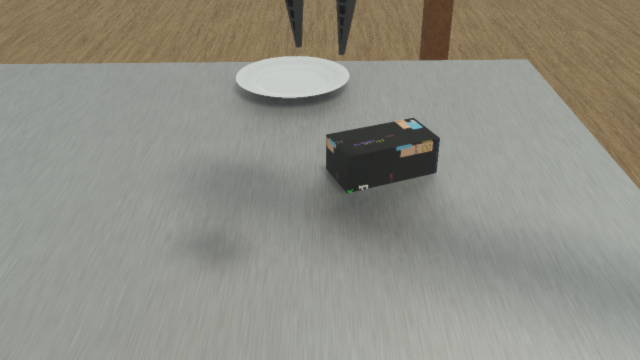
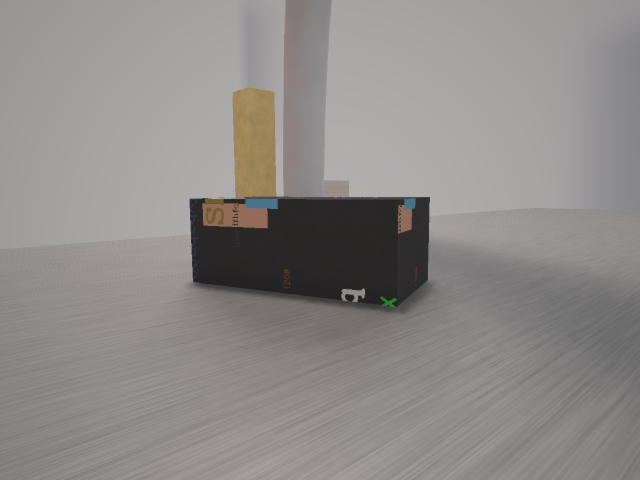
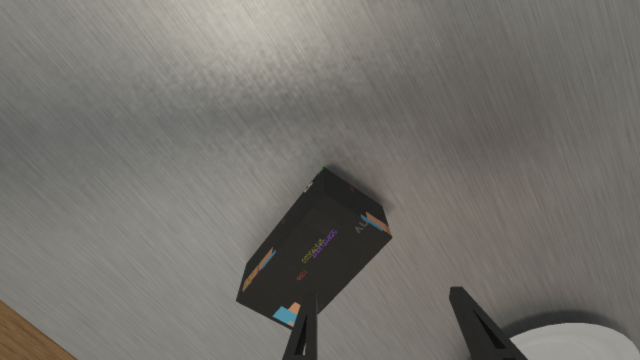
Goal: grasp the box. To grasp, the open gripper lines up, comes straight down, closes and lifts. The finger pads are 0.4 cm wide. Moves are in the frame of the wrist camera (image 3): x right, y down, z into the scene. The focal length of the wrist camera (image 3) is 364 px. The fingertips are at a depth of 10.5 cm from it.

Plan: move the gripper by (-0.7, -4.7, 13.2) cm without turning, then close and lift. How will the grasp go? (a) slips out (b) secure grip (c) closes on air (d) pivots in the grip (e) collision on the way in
c

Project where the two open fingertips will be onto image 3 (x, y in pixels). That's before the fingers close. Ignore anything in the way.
(307, 159) and (365, 157)

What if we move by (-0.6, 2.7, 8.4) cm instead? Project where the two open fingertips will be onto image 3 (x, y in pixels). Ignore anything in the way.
(307, 297) and (380, 294)

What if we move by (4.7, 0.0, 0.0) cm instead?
(481, 297) and (615, 292)

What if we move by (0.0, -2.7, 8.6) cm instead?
(318, 193) and (391, 190)

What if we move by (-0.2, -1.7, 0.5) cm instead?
(309, 236) and (436, 231)

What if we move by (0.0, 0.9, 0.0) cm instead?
(316, 327) and (449, 322)

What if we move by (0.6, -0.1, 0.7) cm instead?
(336, 286) and (461, 282)

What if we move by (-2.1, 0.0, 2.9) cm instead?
(261, 271) and (364, 268)

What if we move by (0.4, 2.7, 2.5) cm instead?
(329, 349) and (436, 346)
